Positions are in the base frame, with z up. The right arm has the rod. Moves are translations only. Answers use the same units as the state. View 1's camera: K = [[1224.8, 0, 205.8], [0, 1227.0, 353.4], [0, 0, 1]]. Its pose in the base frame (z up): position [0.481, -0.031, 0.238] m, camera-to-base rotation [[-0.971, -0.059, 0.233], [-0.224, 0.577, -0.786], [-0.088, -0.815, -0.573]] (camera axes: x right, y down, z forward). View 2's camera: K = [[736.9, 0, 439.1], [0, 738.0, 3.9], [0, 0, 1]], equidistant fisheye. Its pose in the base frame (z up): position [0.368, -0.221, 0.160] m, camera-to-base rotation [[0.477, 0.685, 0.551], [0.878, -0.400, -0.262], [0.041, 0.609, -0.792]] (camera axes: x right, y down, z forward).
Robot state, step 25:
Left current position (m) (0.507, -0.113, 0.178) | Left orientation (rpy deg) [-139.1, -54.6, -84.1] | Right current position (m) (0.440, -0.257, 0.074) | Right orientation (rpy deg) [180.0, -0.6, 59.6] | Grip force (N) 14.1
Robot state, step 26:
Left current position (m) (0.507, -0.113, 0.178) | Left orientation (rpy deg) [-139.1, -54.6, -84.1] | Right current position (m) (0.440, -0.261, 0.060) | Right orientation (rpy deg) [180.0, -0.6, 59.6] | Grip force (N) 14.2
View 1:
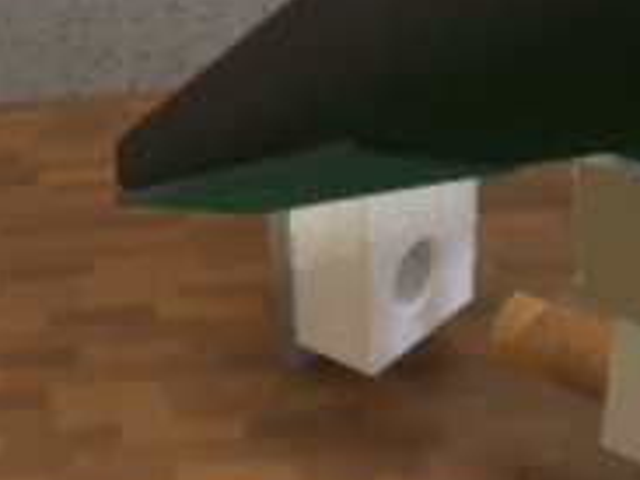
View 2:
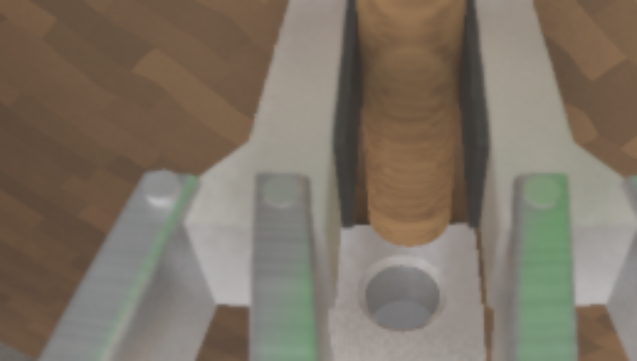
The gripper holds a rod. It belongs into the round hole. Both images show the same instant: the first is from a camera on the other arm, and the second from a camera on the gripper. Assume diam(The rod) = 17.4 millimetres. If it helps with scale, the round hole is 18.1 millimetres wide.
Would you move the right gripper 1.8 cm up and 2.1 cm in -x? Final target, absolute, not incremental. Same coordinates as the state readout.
(0.419, -0.261, 0.078)
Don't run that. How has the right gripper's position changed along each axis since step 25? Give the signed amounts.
(0.000, -0.004, -0.014)
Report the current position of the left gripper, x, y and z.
(0.507, -0.113, 0.178)
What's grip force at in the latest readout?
14.2 N
